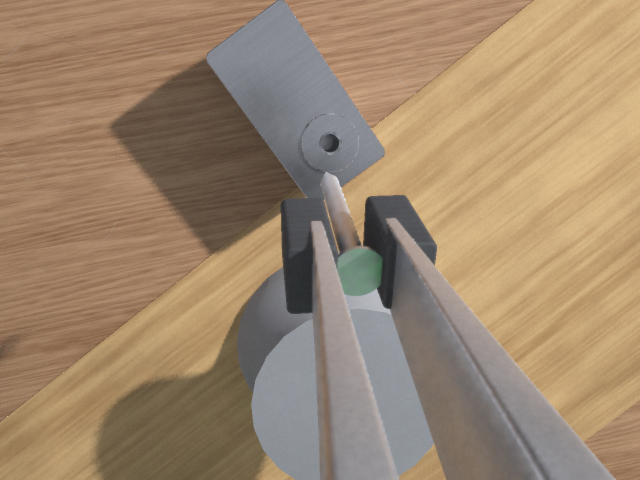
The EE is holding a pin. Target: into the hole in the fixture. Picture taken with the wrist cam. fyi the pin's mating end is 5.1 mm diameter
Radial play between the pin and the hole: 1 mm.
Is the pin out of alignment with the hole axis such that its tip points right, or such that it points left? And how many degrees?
0°
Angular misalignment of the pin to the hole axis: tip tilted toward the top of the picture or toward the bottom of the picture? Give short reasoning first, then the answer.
Tip at (326, 173)
50 mm back along its center line: (354, 259)
If it were straight, that would be at (356, 196)
The difference has a component of 64.8 px toward the bottom of the picture
At about 4.82 px/mm, that's 64.8 / 4.82 = 13.4 mm
Its tail end leans asin(13.4 / 50) = 16° that way, so its tip points toward the top of the picture
Answer: up
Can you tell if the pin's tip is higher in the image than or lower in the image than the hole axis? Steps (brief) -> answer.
Tip at (326, 173), hole at (330, 143)
Gap along the axis ≈ 57.6 mm
Pushed straight in, it lands at (308, 159)
Its miss has a component of 16.2 px toward the bottom of the picture
Scale that way ≈ 2.57 px/mm
Offset = 16.2 / 2.57 = 6.3 mm
Answer: lower
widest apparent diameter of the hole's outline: 18 px
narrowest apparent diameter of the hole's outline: 18 px
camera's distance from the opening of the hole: 21.4 cm
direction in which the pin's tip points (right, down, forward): [-0.11, -0.47, 0.88]
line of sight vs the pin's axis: 22°
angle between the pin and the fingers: 0°
